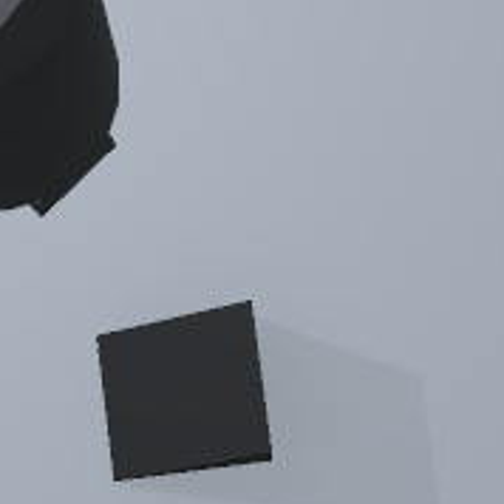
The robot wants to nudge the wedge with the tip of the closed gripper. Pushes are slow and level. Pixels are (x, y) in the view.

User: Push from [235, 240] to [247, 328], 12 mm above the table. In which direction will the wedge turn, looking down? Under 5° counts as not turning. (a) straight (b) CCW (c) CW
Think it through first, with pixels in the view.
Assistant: In the view, it goes mostly down.
The center of mass is at [204, 391].
The push's line passes right of the center of mass.
Pushing down, right of the center of mass, turns it clockwise.
Answer: c
